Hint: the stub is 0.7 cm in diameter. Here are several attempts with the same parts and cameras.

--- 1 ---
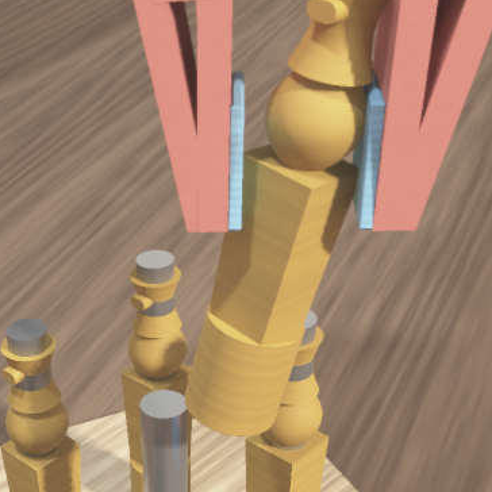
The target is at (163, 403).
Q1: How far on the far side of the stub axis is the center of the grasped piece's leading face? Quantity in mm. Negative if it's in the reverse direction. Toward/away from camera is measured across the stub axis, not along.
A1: -5.8
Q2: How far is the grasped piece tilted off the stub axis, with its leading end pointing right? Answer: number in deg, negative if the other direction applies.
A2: -12
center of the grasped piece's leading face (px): (229, 407)

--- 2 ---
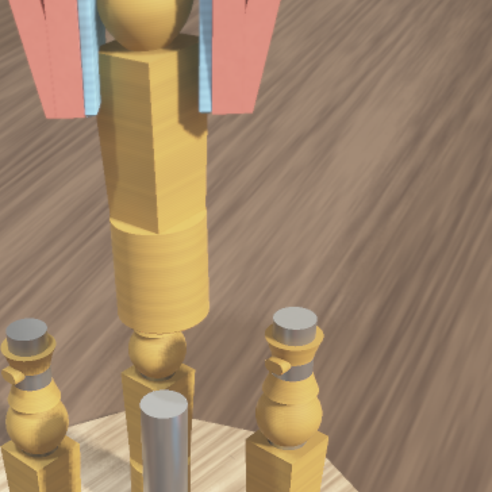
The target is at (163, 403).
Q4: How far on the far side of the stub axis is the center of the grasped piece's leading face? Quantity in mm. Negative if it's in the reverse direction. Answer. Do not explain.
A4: +2.2
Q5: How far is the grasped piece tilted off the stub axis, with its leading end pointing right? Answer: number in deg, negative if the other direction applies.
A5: +2
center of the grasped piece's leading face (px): (163, 311)

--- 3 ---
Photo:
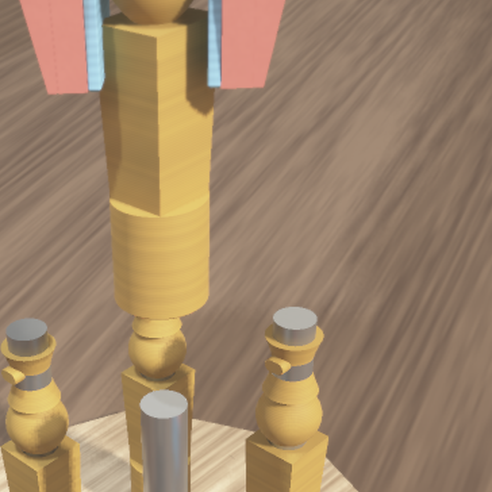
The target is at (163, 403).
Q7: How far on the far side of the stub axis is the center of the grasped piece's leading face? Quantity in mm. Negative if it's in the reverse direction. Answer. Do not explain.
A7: 0.0
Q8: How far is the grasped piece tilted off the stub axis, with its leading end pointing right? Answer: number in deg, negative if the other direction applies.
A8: 0
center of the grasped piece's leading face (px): (161, 296)

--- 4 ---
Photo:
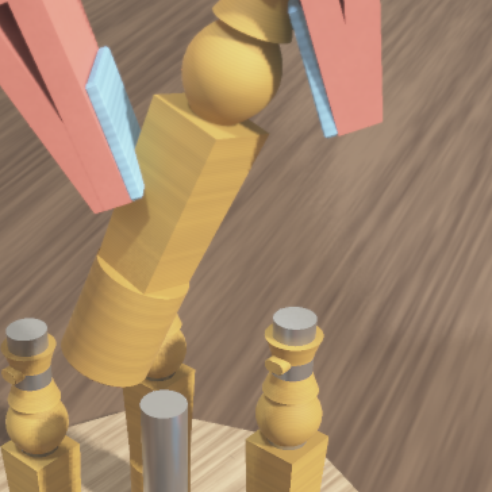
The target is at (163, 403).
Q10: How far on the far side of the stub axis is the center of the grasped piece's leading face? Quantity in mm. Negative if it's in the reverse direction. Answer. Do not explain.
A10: -3.8
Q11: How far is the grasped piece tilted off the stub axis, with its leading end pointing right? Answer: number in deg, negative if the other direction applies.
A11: -23
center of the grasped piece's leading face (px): (103, 358)

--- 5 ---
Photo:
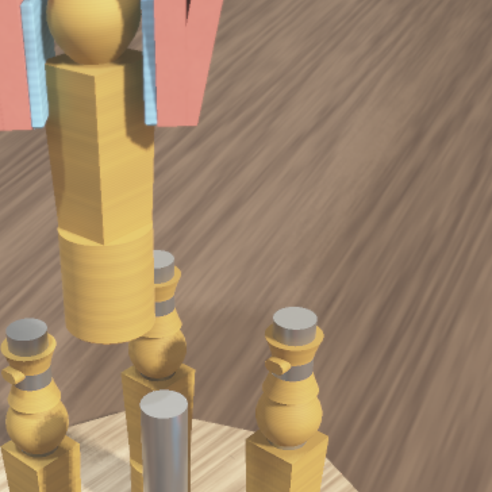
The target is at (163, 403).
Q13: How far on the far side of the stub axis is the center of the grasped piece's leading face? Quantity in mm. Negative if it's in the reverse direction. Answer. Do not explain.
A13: +2.4
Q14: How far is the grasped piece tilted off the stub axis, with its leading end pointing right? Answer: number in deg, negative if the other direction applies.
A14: 0
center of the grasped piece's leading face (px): (110, 322)
